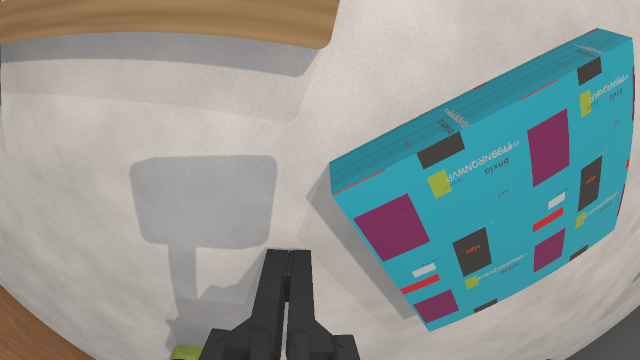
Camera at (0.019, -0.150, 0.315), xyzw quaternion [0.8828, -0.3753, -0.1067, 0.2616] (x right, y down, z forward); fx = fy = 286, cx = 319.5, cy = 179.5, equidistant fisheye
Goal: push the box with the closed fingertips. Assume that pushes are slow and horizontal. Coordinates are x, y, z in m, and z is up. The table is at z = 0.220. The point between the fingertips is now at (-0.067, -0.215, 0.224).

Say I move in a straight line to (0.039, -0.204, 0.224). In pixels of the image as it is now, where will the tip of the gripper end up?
(466, 96)

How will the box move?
It slides, and turns clockwise by about 35° (seen from above).

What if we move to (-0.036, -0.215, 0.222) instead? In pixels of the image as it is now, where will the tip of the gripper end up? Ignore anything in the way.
(335, 228)
